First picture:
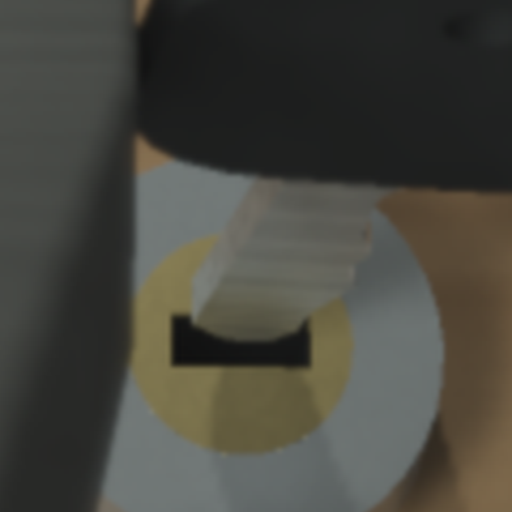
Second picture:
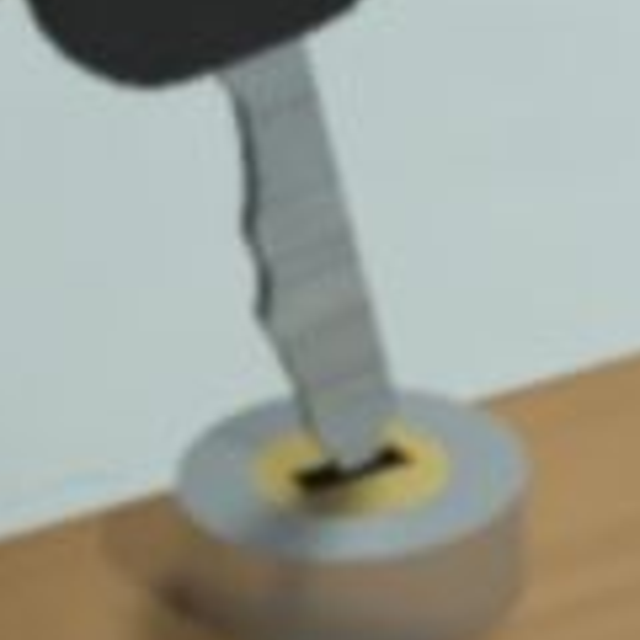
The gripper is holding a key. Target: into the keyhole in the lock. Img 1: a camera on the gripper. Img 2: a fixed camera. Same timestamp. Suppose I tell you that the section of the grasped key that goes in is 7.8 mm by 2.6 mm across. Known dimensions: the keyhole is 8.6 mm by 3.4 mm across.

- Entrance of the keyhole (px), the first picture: [240, 340]
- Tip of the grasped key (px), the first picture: [246, 319]
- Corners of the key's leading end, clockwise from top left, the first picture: [227, 296], [264, 299], [265, 342], [227, 339]
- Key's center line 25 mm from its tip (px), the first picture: [339, 190]
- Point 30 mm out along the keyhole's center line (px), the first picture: [267, 117]
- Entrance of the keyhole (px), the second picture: [350, 469]
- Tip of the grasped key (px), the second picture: [351, 458]
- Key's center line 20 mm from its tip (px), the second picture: [284, 202]
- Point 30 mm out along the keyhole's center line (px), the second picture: [329, 78]
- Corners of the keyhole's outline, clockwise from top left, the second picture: [285, 475], [393, 443], [416, 463], [306, 495]
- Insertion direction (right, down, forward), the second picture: [0.06, 0.89, 0.44]
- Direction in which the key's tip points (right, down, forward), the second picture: [0.24, 0.89, 0.40]
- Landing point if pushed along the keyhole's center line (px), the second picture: [351, 475]
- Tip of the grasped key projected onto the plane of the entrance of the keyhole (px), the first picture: [245, 327]
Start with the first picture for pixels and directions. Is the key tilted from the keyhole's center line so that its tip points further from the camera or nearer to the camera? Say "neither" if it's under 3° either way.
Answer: Further
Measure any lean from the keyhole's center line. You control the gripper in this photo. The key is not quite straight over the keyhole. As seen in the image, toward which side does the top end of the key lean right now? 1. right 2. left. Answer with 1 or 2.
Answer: 1
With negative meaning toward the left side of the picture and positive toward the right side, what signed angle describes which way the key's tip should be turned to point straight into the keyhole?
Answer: +9°
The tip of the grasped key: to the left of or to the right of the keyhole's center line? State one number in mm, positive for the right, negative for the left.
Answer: 0.2
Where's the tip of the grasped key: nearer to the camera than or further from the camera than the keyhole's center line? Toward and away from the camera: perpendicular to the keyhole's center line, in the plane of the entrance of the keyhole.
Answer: Further
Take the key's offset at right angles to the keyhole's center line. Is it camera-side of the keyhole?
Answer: No.
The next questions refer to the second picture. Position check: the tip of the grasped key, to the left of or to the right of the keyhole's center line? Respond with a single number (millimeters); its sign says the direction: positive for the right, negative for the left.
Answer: 0.1
